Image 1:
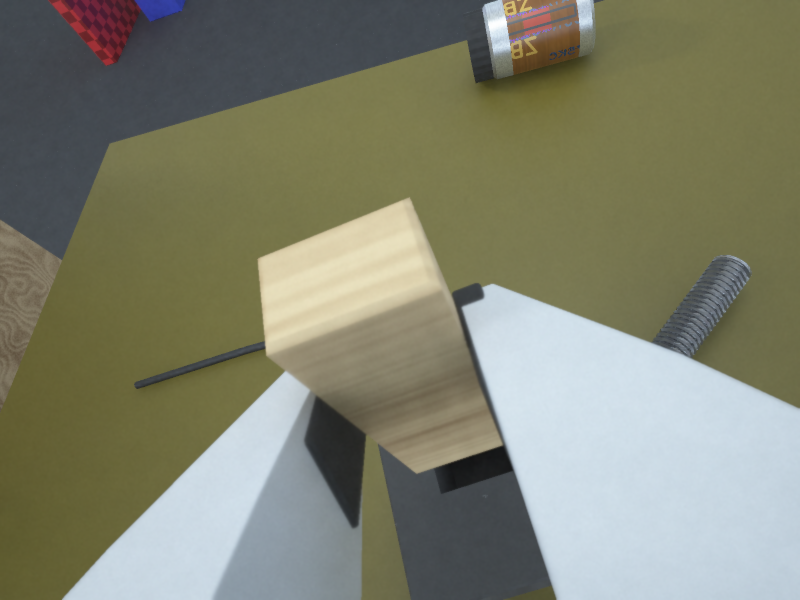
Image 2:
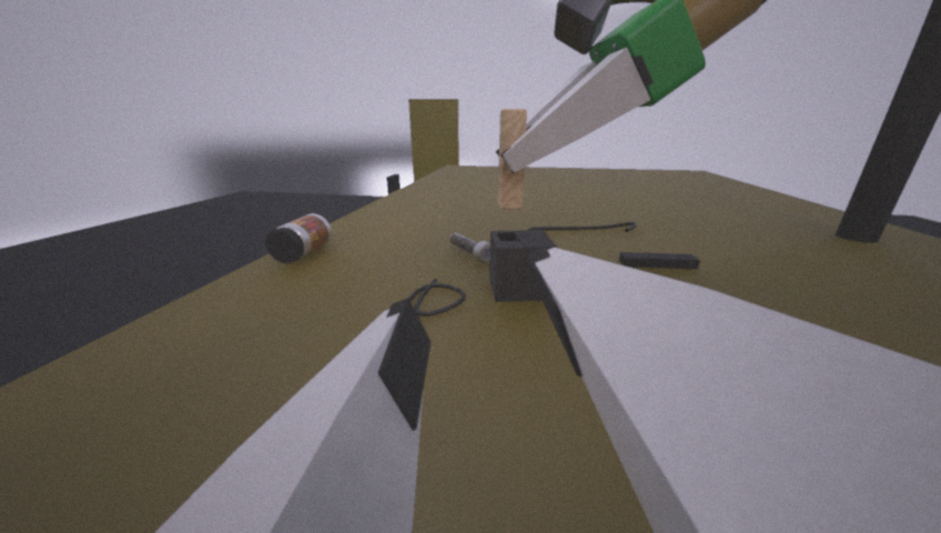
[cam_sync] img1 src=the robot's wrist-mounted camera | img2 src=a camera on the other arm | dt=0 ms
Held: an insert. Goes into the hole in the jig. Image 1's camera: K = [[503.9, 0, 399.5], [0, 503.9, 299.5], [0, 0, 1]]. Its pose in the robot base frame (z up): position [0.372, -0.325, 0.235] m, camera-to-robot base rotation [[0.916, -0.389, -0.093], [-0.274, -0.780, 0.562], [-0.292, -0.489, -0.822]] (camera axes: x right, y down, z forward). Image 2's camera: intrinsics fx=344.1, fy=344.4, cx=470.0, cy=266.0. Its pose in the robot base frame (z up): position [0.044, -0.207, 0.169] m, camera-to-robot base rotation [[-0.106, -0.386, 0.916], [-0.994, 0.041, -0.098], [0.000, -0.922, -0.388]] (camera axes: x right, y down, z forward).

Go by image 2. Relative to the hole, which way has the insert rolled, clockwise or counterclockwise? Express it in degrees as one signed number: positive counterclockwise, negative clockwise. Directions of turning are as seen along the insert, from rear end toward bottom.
0.0
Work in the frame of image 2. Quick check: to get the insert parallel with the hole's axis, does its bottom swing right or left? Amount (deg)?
left, 0.2°
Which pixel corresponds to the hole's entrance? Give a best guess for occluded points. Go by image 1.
(471, 452)
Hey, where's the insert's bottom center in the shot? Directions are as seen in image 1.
(453, 427)
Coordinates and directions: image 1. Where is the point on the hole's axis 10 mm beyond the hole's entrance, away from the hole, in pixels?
(466, 445)
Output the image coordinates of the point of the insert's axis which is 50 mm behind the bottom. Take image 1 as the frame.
(402, 357)
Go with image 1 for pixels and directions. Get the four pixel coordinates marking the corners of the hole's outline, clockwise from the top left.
(425, 438), (500, 413), (521, 468), (441, 494)
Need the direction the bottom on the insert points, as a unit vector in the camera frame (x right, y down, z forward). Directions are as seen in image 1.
[0.29, 0.49, 0.82]
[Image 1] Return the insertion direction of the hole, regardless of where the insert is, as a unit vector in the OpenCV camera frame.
[0.29, 0.49, 0.82]
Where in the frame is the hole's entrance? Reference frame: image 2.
(507, 236)
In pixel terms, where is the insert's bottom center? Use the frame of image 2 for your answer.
(509, 206)
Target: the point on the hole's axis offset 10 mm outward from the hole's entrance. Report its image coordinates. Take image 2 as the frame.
(508, 226)
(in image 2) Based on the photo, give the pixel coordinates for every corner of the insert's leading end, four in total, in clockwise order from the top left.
(499, 203), (515, 203), (520, 209), (502, 209)
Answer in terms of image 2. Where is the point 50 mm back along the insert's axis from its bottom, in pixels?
(511, 150)
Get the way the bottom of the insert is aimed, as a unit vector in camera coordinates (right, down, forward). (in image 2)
[0.00, 0.92, 0.39]
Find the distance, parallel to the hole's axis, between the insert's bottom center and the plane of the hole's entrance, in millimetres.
30 mm
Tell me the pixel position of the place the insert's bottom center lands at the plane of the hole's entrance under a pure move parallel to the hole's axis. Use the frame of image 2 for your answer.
(508, 236)
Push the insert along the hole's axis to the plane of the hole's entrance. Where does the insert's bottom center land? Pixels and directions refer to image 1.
(472, 452)
